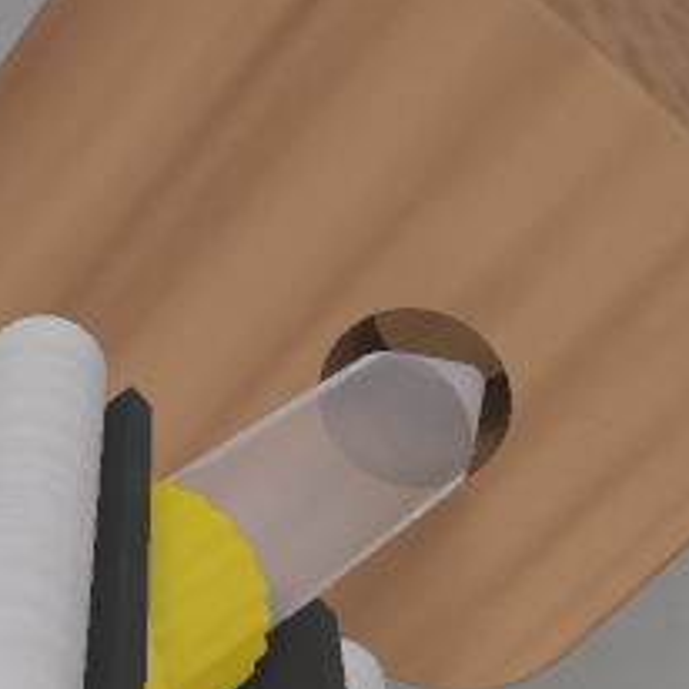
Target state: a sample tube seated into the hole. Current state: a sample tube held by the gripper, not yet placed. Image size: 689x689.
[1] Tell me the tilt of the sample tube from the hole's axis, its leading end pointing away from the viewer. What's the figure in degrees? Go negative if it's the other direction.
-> -5.8
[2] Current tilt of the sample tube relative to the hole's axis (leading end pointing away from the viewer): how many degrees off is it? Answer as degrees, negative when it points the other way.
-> -5.8
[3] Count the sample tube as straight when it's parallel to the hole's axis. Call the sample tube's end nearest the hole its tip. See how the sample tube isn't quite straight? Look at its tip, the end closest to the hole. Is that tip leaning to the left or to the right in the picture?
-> Right
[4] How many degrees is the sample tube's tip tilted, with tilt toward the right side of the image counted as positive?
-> 18.0°
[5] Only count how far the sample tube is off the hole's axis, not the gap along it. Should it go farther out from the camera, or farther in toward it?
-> Farther out from the camera, 3.2 mm.
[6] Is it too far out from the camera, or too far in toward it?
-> Too far in toward the camera, 3.2 mm.
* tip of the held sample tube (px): x=467, y=382
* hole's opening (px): x=413, y=400
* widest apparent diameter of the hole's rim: 195 px
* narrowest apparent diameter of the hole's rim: 178 px
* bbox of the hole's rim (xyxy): [318, 308, 511, 488]
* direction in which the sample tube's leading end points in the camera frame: [0.57, -0.39, 0.73]
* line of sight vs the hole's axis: 24.5 degrees
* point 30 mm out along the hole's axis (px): x=330, y=588
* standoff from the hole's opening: 0.06 cm
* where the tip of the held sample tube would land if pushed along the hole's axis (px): x=468, y=379
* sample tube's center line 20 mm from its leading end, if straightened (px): x=421, y=499
